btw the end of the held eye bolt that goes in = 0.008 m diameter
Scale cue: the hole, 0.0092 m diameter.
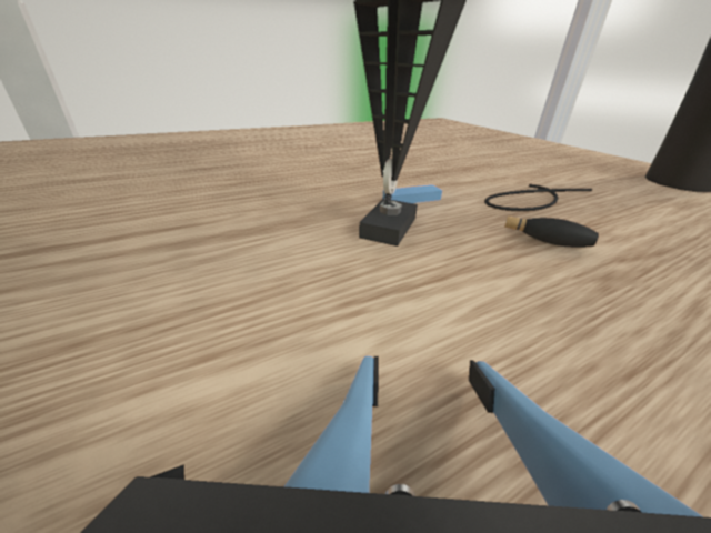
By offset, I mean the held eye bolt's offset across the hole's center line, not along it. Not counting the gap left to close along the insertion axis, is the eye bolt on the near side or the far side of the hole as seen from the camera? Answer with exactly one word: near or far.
near

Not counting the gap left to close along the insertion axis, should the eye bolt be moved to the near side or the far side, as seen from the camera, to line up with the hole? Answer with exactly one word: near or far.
far

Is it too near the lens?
Yes

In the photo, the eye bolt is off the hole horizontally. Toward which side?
The left side

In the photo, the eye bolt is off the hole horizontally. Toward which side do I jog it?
The right side

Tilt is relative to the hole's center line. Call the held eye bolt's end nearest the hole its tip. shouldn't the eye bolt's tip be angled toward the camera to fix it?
no
